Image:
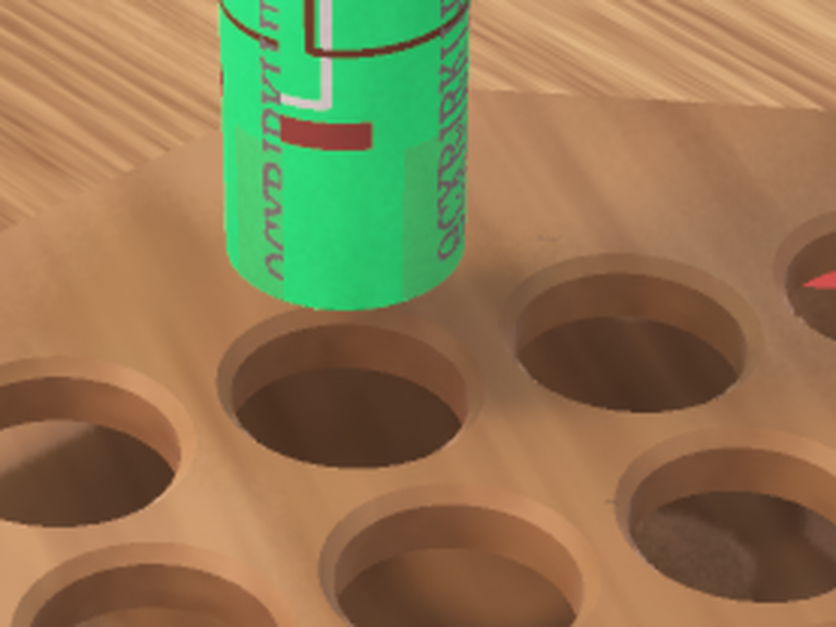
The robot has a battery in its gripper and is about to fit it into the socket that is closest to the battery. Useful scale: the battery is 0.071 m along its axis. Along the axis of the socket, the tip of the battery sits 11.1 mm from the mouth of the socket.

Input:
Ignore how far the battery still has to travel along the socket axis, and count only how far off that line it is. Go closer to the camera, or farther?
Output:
Closer.
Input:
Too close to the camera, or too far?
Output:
Too far.
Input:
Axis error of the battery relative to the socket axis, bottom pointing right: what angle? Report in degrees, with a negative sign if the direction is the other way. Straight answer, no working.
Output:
3
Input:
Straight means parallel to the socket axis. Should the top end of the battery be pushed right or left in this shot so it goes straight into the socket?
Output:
Right.
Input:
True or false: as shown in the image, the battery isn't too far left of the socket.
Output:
False
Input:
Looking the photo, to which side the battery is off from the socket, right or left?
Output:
Left
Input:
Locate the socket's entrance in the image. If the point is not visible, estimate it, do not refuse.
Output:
[350, 384]
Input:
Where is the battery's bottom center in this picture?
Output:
[345, 245]
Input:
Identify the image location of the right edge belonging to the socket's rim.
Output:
[470, 390]
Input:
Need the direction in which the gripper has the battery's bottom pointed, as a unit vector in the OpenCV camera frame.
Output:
[0.01, 0.69, 0.72]
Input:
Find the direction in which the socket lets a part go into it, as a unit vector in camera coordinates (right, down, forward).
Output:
[-0.04, 0.67, 0.75]
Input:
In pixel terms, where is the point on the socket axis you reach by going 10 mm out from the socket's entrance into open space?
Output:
[355, 291]
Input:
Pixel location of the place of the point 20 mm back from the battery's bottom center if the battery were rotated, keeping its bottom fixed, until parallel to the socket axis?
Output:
[354, 45]
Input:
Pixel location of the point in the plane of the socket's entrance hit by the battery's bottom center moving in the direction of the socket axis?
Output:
[340, 349]
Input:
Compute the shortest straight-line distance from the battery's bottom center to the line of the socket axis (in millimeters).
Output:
5 mm
